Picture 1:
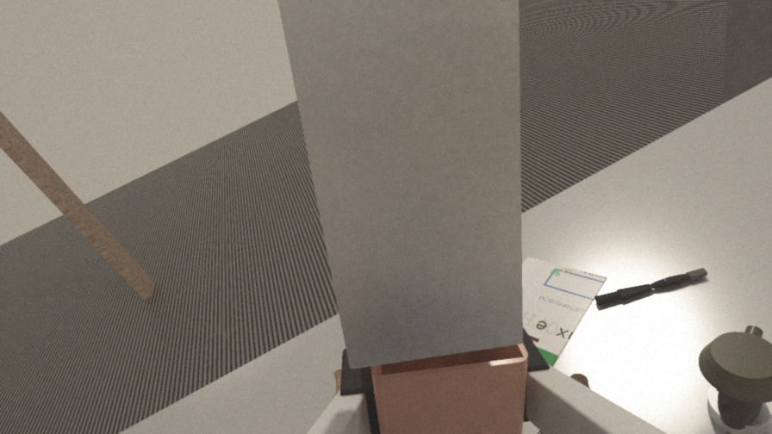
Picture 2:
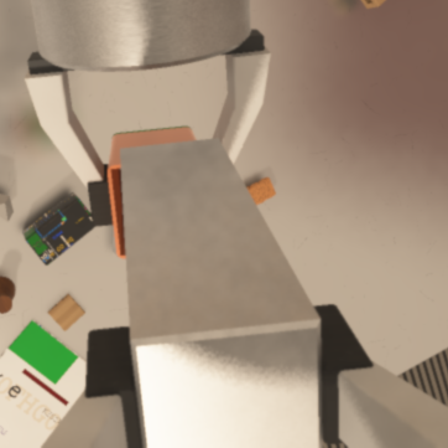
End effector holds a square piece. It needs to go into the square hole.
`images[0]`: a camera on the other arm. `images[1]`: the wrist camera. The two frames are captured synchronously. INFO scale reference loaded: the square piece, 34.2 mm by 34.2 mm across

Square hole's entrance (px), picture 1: [437, 318]
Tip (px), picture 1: [424, 310]
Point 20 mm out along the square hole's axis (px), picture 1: [434, 254]
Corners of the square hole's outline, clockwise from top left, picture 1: [370, 288], [483, 274], [523, 357], [377, 375]
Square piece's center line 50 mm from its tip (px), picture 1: [399, 89]
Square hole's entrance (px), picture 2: [161, 208]
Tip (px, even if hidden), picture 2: [172, 188]
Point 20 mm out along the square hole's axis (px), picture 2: [163, 227]
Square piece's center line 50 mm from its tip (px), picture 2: [190, 255]
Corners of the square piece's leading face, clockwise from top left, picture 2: [122, 149], [215, 140], [220, 224], [132, 234]
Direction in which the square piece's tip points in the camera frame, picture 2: [-0.03, -0.29, 0.96]
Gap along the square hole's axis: 12.3 mm
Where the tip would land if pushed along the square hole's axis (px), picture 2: [170, 178]
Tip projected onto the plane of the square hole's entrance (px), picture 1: [427, 350]
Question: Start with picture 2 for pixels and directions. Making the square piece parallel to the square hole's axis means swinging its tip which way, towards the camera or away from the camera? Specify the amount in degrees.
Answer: Away, 5.2°
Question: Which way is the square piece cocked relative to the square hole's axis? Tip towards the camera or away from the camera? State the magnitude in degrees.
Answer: Towards, 5.2°
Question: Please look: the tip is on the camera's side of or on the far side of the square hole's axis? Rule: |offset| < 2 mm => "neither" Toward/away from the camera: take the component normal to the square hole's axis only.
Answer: Camera's side
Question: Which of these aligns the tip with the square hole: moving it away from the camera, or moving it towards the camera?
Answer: Away
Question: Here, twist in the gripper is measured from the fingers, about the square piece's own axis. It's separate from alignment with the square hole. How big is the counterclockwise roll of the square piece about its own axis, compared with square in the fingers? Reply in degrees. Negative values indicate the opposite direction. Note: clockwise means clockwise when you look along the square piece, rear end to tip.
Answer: 0.0
